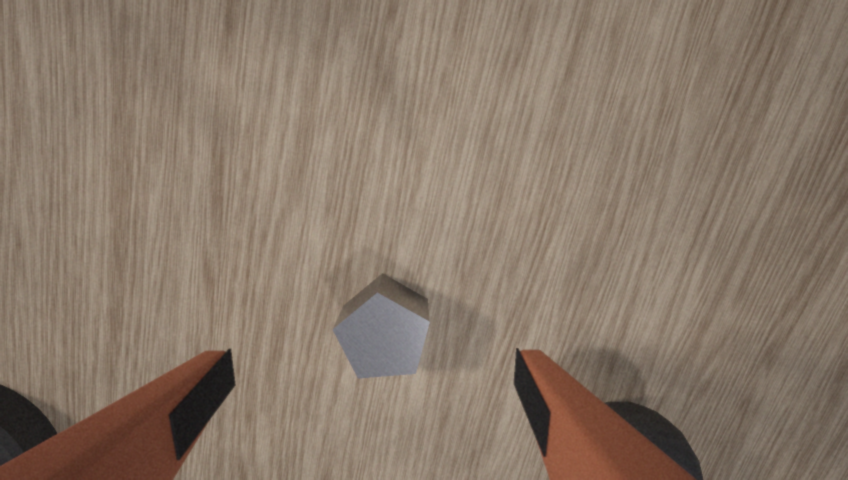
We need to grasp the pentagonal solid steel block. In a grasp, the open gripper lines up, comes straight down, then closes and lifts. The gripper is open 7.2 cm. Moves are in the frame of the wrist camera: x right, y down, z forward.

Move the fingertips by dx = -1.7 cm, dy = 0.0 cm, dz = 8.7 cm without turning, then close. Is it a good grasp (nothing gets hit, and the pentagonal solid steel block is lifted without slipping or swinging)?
Yes.

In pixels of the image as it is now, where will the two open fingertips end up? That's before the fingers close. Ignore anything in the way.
(289, 306) and (438, 306)

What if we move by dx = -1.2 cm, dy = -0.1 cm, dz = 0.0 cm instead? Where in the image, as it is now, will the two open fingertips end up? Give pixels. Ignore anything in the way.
(185, 361) and (467, 360)

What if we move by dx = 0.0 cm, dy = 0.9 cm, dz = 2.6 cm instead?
(273, 368) and (495, 367)

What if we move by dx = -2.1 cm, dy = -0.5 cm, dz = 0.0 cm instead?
(152, 348) and (434, 348)

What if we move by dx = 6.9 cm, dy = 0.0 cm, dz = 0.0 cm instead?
(505, 366) and (781, 366)
